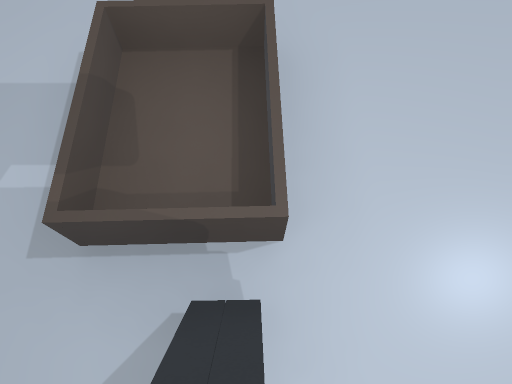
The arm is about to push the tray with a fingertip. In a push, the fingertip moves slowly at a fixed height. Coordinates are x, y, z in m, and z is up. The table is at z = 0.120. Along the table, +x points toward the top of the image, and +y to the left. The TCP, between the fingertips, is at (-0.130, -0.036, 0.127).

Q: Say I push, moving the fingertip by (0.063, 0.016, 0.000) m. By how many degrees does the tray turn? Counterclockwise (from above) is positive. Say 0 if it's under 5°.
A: 0
